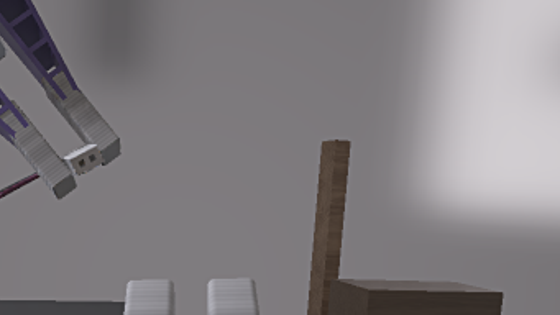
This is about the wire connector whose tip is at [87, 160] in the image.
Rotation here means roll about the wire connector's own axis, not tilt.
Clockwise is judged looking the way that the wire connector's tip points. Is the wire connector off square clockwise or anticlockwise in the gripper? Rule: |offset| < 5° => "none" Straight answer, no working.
Anticlockwise
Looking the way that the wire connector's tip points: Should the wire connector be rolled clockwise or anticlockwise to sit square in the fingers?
Clockwise
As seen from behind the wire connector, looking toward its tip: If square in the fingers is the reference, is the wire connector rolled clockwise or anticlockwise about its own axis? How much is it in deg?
Anticlockwise, 8.8°
